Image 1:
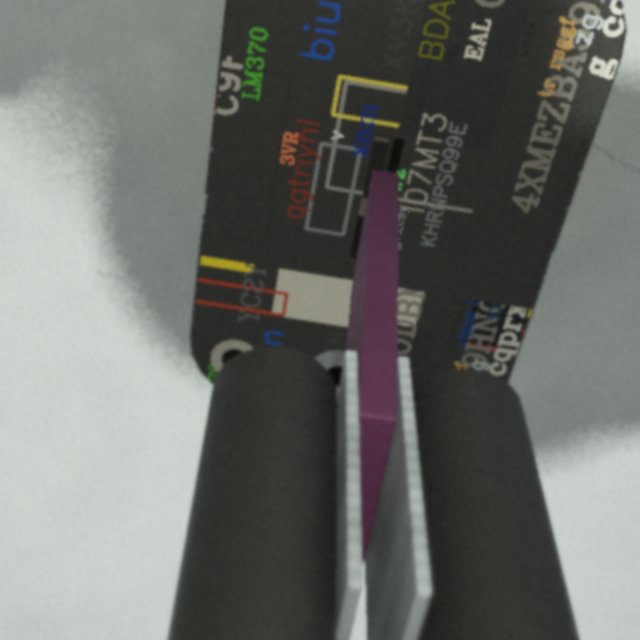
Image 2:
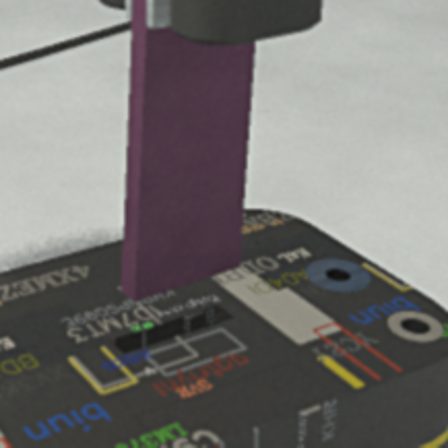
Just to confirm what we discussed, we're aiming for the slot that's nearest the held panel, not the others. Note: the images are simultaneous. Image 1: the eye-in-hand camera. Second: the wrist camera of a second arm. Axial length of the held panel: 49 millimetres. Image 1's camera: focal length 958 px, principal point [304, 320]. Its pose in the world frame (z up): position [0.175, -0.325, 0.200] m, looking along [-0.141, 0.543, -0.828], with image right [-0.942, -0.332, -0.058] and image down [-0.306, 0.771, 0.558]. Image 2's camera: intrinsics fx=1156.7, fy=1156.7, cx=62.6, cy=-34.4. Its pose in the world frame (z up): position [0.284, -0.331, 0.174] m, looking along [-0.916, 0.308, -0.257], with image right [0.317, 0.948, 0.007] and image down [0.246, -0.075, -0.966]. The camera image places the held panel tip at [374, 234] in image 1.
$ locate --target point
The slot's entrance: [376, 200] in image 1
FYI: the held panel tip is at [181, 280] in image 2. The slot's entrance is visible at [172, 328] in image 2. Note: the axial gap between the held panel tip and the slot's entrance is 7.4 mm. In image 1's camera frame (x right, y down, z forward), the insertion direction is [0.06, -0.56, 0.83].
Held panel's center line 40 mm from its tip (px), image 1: [363, 432]
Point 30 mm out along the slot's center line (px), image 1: [377, 323]
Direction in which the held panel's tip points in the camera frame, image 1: [0.09, -0.55, 0.83]
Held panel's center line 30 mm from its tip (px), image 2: [192, 80]
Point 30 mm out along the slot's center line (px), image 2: [179, 131]
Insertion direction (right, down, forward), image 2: [-0.01, 0.97, 0.26]
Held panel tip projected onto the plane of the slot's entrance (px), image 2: [179, 326]
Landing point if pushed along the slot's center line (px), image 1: [373, 208]

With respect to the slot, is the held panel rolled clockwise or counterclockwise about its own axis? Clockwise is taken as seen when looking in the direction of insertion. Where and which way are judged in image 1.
Counterclockwise

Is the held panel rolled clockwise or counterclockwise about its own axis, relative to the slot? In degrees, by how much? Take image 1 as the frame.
Counterclockwise, 2°

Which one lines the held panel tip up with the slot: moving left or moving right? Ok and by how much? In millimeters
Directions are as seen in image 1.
Right, 0.3 mm

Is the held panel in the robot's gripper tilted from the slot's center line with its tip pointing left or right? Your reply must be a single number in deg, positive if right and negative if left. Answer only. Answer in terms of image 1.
+2

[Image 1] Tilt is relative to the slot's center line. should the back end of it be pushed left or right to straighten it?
right

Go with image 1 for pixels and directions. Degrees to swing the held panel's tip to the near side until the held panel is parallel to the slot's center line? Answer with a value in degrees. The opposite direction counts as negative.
0

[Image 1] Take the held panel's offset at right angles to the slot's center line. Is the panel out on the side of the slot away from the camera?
Yes

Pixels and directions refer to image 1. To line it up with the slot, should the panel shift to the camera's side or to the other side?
the camera's side

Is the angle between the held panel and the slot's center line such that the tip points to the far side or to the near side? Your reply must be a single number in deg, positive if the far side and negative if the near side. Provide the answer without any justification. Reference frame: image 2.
+1
